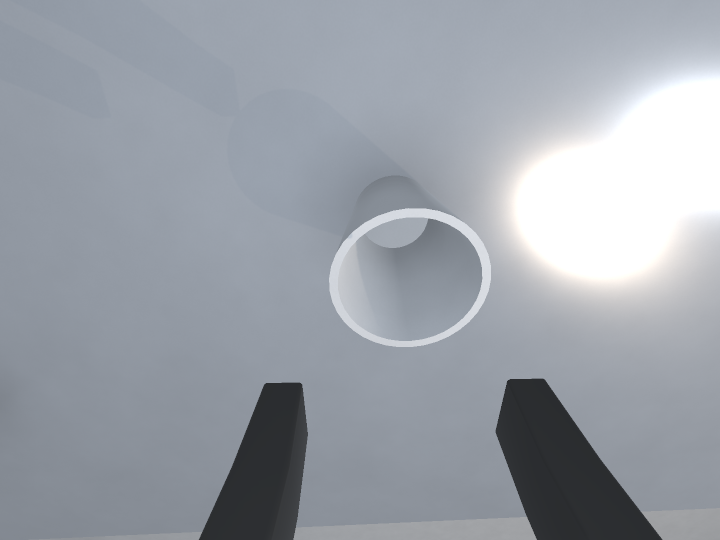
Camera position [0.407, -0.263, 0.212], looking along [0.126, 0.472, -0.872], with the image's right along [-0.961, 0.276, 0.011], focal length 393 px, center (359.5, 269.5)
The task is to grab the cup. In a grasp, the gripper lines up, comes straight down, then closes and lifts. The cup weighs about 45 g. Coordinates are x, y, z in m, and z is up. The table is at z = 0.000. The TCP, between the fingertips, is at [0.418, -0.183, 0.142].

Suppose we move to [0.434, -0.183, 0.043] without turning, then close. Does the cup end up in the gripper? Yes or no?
Yes

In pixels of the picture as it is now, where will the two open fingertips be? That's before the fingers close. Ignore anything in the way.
[295, 253] and [399, 251]

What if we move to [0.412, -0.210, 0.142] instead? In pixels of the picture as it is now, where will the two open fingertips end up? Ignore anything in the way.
[285, 323] and [511, 320]

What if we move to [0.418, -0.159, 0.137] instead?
[335, 453] and [504, 450]

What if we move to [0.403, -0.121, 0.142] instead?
[411, 528] and [565, 525]

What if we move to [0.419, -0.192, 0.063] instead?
[316, 245] and [435, 244]
